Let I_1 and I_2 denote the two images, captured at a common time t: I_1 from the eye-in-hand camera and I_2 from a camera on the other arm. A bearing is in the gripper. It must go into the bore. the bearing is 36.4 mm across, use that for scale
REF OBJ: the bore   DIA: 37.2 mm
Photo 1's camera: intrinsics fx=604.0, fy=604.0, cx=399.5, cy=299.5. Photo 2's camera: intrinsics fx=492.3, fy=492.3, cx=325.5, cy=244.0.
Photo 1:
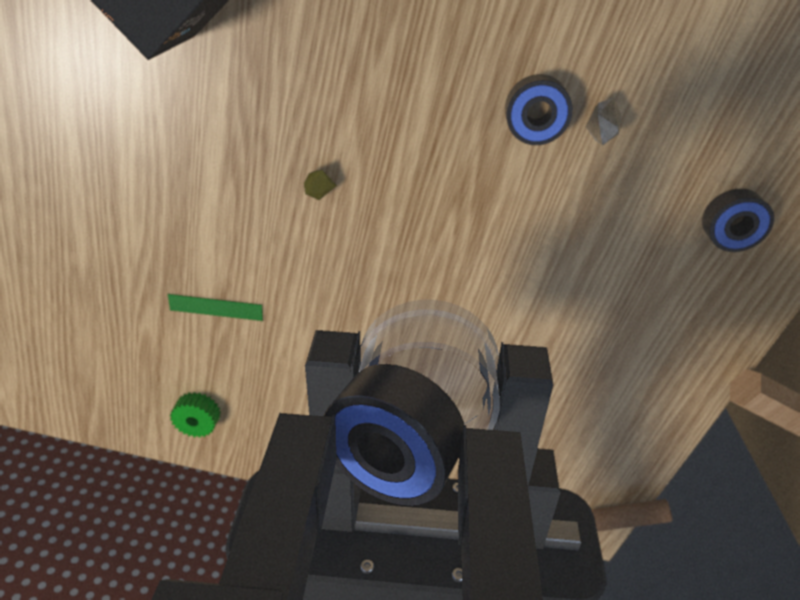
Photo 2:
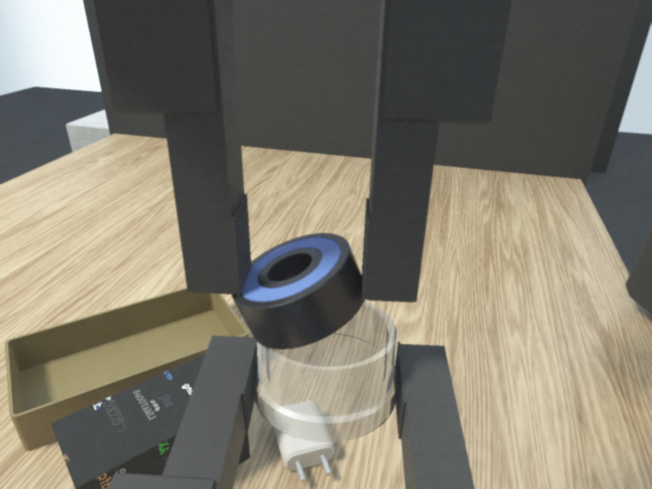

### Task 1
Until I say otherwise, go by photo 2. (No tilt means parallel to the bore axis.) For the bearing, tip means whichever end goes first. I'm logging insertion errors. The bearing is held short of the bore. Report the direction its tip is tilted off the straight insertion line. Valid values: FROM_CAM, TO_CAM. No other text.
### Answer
FROM_CAM
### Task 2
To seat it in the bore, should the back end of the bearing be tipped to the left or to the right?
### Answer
right
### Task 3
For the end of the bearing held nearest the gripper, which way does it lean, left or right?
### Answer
left
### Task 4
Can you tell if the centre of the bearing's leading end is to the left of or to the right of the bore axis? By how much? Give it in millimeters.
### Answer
Left, 6 mm
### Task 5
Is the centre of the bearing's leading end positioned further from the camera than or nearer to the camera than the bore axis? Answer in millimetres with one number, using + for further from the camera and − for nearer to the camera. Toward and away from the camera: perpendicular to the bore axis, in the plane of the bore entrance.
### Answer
0
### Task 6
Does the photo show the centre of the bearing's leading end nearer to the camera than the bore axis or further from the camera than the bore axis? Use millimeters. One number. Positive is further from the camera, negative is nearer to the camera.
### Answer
0
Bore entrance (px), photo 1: [426, 404]
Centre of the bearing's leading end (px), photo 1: [404, 418]
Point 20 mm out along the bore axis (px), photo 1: [423, 451]
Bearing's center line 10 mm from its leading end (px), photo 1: [388, 442]
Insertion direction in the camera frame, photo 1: [0.07, -0.44, 0.89]
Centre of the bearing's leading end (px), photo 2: [308, 306]
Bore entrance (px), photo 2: [327, 327]
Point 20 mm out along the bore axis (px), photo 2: [328, 267]
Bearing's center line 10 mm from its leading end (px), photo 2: [295, 279]
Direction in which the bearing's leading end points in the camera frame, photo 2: [0.35, 0.83, 0.43]
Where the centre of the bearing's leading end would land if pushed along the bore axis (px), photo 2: [308, 326]
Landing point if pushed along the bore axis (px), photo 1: [406, 403]
